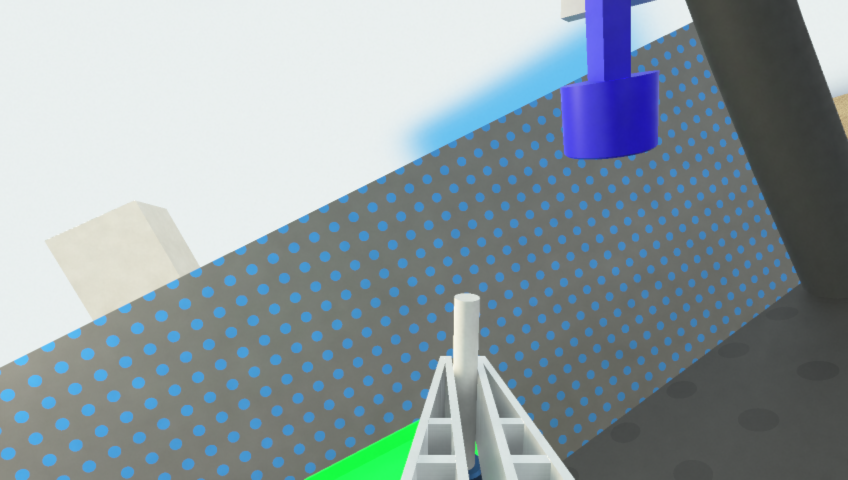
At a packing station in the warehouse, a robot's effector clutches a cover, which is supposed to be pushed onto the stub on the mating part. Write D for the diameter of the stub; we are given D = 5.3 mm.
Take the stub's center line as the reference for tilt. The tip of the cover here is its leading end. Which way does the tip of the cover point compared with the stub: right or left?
Right
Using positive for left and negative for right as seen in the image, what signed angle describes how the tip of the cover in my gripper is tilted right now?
-8°
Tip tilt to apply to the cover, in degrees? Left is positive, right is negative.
+8°
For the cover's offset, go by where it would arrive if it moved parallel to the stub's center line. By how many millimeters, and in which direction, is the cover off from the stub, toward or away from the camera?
13.3 mm toward the camera
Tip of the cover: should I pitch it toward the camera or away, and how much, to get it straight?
Toward, 11°
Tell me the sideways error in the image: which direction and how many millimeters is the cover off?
Right, 23.0 mm
